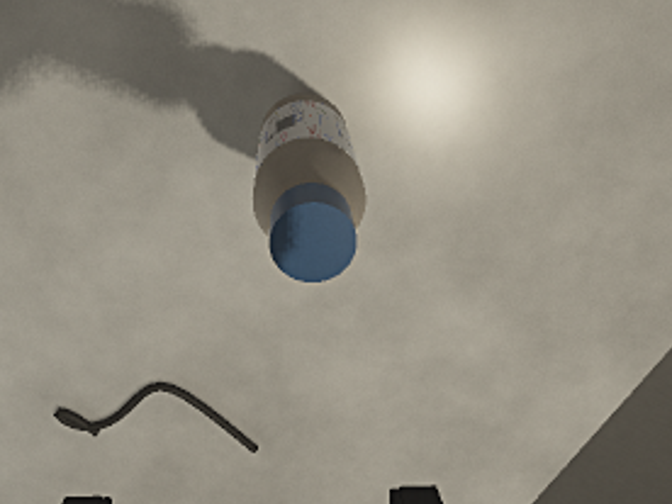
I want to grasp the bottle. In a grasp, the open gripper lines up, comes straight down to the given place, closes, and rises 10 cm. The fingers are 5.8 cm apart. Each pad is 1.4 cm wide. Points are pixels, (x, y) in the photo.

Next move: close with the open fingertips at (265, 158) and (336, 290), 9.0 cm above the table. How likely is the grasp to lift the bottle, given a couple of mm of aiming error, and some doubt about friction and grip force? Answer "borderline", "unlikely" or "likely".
likely
